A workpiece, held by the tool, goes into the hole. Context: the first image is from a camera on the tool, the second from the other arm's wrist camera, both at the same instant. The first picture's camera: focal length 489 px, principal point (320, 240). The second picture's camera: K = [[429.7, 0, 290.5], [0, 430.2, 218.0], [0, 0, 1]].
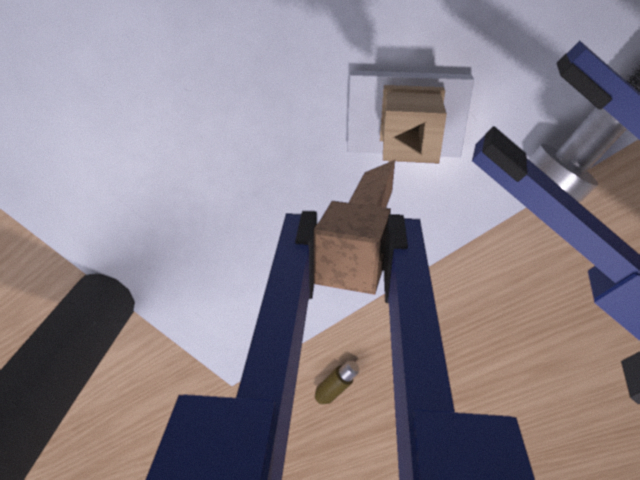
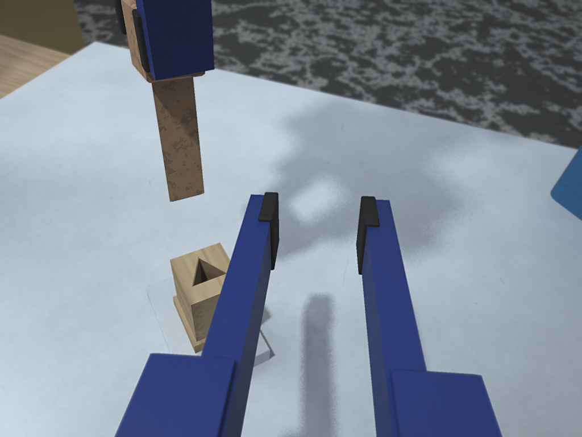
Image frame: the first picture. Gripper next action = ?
Swing the workpiece's tail end 8° to the right and 3° away from the viewer, pivoting on its tip. Shift the workpiece 14 mm to the right. Then push it straight in.
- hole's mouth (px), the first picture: (413, 138)
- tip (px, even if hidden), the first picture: (384, 173)
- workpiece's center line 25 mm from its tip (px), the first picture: (374, 196)
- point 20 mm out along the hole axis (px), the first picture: (414, 153)
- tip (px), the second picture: (184, 194)
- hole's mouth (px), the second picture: (206, 271)
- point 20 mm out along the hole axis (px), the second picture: (203, 244)
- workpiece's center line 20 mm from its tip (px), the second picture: (179, 153)
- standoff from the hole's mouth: 40 mm
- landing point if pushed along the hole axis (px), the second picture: (192, 253)
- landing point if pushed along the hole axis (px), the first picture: (385, 140)
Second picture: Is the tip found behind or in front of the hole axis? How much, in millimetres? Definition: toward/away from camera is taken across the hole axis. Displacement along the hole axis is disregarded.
13 mm behind
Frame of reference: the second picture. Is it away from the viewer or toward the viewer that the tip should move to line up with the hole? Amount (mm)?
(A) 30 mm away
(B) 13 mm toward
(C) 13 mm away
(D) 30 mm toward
B
